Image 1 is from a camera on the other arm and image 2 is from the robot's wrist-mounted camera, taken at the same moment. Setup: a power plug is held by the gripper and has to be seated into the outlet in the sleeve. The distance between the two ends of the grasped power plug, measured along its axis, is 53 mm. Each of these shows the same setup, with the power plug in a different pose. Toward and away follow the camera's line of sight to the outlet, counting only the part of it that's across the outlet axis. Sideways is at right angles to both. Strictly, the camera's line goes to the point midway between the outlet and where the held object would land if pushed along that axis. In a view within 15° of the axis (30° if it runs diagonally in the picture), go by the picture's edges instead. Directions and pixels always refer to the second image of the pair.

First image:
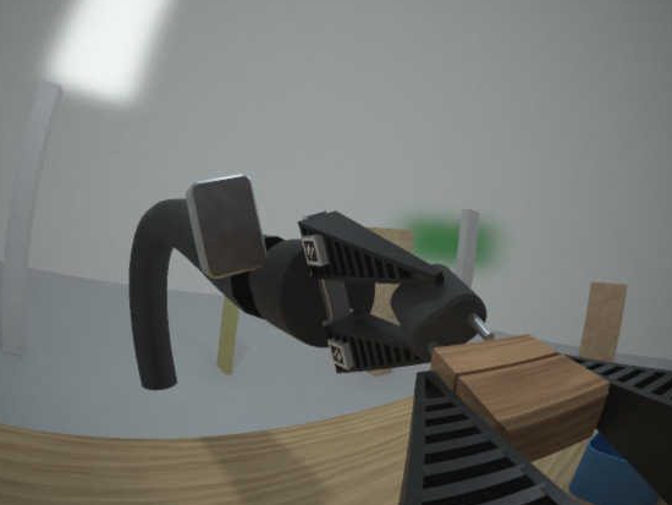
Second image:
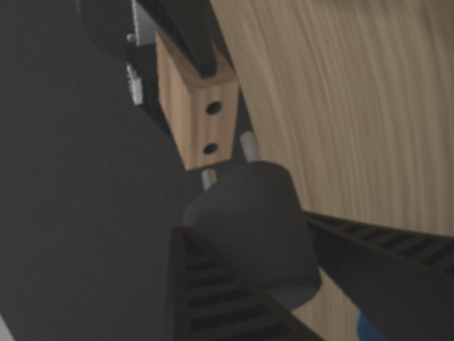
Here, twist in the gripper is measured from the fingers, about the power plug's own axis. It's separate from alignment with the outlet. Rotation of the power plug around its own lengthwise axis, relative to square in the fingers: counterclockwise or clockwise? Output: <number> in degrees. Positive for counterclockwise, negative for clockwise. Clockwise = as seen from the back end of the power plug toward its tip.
-22
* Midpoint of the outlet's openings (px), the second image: (212, 129)

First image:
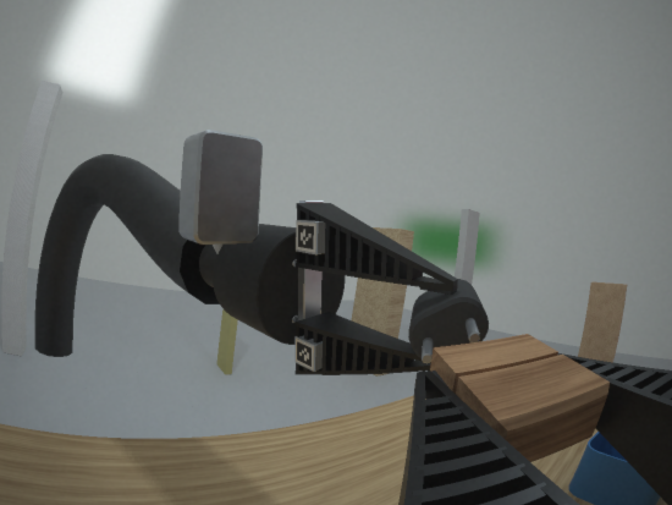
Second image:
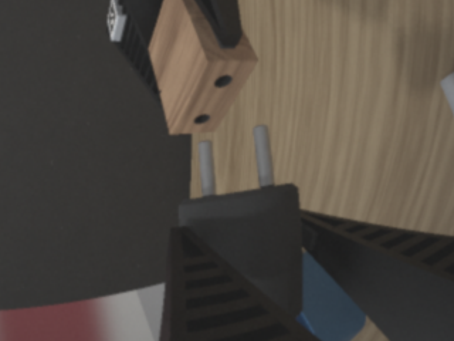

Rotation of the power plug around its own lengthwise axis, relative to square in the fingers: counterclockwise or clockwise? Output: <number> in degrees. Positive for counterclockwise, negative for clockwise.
-29
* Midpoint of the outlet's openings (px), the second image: (212, 101)
